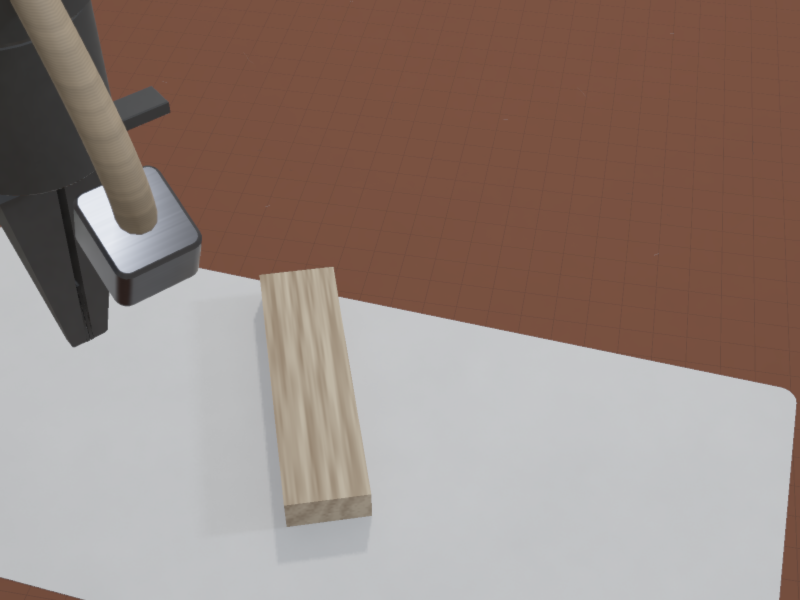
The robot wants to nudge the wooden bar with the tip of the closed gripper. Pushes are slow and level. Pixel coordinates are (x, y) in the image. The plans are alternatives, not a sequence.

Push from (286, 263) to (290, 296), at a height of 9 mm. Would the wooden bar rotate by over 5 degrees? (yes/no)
no

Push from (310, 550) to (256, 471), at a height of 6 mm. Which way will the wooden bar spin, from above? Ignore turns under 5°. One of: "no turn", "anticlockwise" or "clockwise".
clockwise

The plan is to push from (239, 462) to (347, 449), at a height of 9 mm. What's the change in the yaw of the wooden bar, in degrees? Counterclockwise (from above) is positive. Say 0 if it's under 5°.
27
